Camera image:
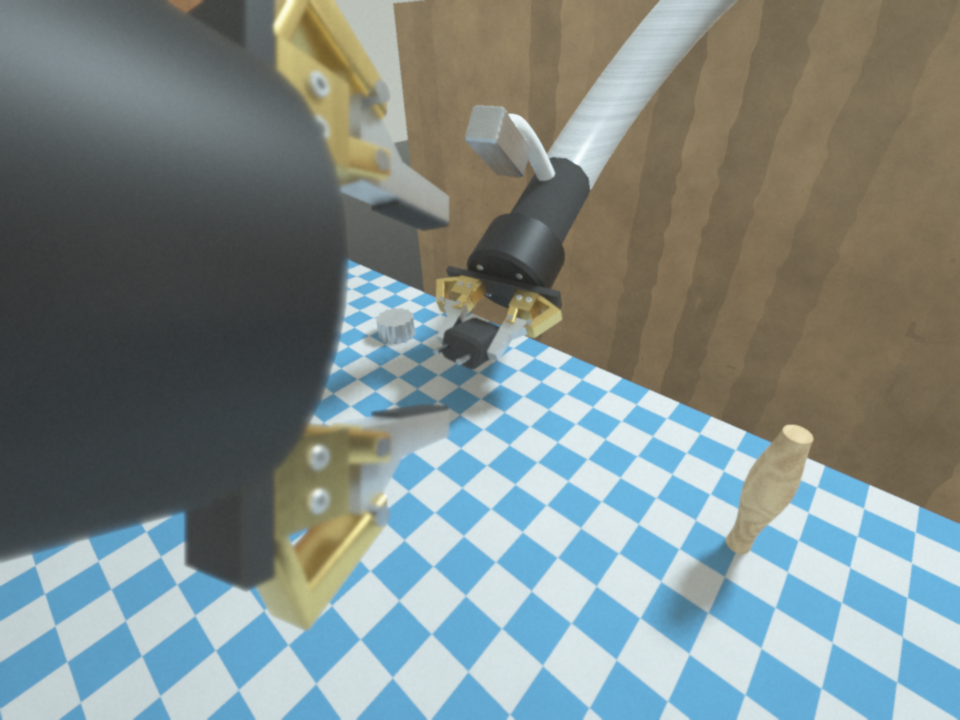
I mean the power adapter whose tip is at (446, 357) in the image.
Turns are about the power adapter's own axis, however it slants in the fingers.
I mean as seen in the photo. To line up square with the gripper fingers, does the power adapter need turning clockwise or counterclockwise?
counterclockwise
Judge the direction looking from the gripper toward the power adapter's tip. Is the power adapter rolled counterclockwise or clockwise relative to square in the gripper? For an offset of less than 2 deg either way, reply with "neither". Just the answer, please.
counterclockwise
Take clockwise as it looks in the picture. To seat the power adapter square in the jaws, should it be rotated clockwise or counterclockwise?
counterclockwise
